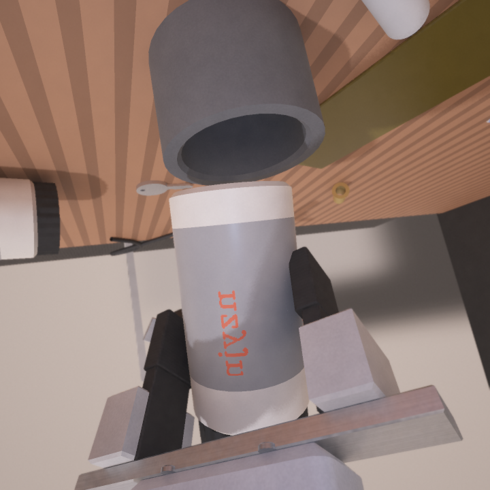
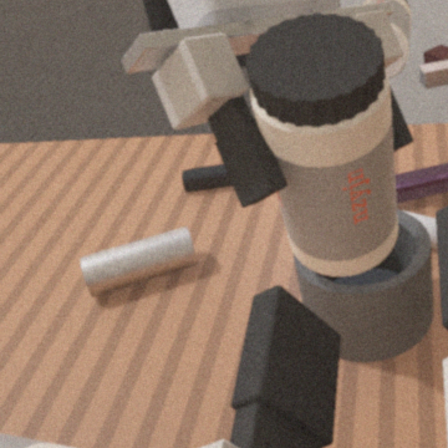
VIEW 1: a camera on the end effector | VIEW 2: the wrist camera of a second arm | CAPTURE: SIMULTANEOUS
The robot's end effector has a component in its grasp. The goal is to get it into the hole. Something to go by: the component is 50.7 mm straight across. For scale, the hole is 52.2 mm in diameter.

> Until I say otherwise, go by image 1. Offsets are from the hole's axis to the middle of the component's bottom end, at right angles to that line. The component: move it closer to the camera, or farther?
Closer
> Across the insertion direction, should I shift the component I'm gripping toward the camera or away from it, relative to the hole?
I should shift it toward the camera.
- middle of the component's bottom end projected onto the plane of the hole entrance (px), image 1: x=224, y=160
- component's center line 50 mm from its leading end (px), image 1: x=242, y=305
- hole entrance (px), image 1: x=245, y=153
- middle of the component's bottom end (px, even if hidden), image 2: x=344, y=232
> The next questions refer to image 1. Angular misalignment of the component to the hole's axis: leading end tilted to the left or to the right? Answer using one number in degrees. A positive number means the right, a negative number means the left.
5
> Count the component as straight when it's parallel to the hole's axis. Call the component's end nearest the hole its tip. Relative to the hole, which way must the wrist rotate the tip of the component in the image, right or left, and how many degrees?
Left, 5 degrees
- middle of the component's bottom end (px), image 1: x=230, y=189
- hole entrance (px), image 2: x=362, y=245
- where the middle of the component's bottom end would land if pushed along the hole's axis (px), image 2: x=346, y=253
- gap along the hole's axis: 13 mm
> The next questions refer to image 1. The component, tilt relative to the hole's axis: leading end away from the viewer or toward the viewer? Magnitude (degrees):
toward, 15°
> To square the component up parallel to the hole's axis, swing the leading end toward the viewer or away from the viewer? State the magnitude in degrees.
away, 15°
